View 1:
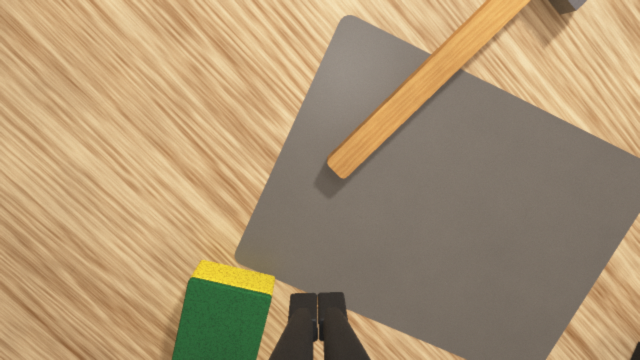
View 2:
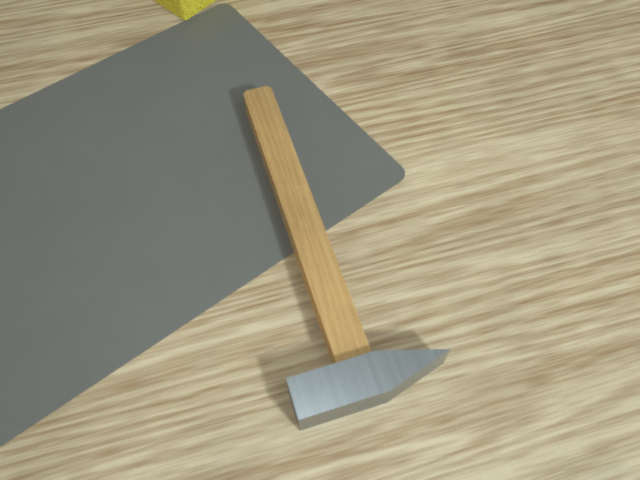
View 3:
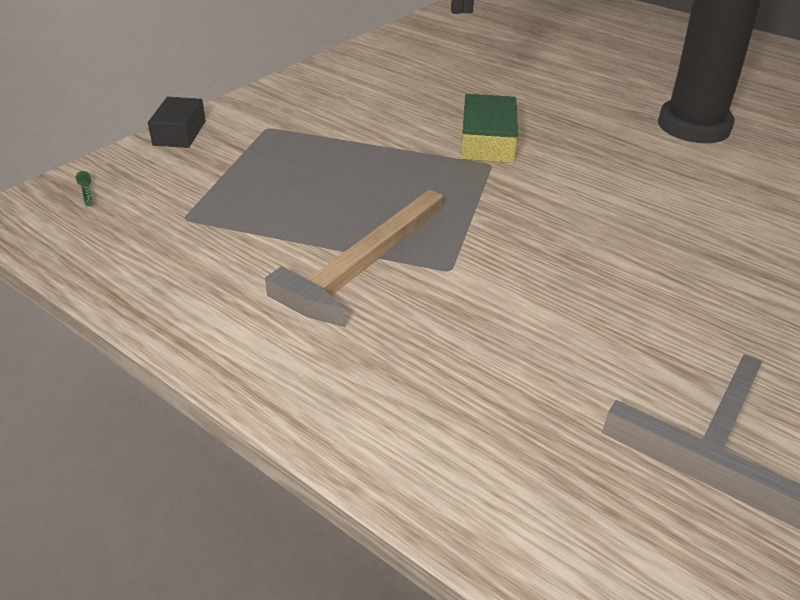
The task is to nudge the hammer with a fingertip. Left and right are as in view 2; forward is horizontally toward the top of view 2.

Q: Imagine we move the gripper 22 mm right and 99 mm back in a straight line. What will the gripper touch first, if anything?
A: Nothing
